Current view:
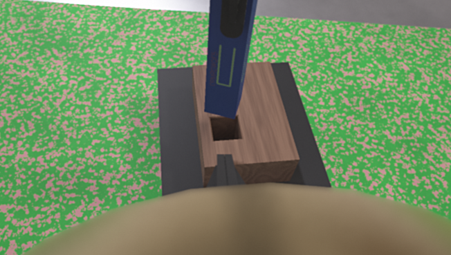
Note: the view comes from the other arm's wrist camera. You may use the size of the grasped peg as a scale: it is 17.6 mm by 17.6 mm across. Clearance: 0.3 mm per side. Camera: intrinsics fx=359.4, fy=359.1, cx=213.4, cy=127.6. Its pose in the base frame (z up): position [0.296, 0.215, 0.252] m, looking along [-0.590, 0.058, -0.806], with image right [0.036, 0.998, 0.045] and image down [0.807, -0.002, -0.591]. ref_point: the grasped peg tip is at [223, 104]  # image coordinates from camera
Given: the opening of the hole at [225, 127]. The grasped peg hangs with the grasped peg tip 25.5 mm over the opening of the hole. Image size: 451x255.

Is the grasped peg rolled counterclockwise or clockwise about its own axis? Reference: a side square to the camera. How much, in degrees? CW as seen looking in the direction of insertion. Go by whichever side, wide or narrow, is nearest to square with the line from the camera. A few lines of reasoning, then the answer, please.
Across its tip, its midline runs from [208, 101] to [238, 108]
Square to the camera, that would run from [207, 103] to [238, 106]
So it's rolled about 10° clockwise
Answer: Clockwise, 10 degrees

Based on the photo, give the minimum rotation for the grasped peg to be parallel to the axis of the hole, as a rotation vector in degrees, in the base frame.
[1, 2, 0]

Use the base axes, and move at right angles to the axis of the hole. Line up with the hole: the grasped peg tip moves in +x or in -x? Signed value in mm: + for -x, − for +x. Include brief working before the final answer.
Move right ≈ 3.2 mm, along [0.14, 0.99, 0.00]
Move away from the camera ≈ 2.8 mm, along [-0.99, 0.14, 0.00]
x: 3.2 × 0.14 + 2.8 × -0.99 = -2.3 mm
Answer: 2.3

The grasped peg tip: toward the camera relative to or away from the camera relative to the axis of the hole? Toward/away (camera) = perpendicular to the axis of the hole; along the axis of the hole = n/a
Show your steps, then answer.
Tip at [223, 104], hole at [225, 127]
Gap along the axis ≈ 25.5 mm
Pushed straight in, it lands at [220, 130]
Its miss has a component of 3.6 px toward the camera
Scale that way ≈ 1.28 px/mm
Offset = 3.6 / 1.28 = 2.8 mm
Answer: Toward

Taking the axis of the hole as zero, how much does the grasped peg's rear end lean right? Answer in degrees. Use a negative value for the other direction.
0

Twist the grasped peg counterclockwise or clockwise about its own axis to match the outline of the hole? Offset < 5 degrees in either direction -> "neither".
Counterclockwise

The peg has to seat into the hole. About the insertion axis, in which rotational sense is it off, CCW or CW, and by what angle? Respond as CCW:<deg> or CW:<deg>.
CW:22

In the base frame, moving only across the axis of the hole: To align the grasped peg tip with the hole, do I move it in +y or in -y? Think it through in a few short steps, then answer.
Move right ≈ 3.2 mm, along [0.14, 0.99, 0.00]
Move away from the camera ≈ 2.8 mm, along [-0.99, 0.14, 0.00]
y: 3.2 × 0.99 + 2.8 × 0.14 = 3.6 mm
Answer: +y

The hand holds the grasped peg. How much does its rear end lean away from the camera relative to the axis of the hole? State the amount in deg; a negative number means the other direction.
2

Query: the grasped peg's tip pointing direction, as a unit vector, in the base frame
[0.03, -0.01, -1.00]

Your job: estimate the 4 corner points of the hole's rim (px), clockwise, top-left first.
[210, 117], [237, 115], [242, 138], [213, 140]

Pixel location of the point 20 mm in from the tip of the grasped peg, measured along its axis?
[225, 79]

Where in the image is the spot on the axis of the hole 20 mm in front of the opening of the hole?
[228, 107]

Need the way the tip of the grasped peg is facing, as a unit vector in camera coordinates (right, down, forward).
[-0.05, 0.62, 0.79]

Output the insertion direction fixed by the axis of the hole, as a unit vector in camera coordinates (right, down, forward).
[-0.05, 0.59, 0.81]

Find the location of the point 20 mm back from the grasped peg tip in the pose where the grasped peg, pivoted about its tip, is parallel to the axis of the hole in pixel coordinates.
[225, 80]
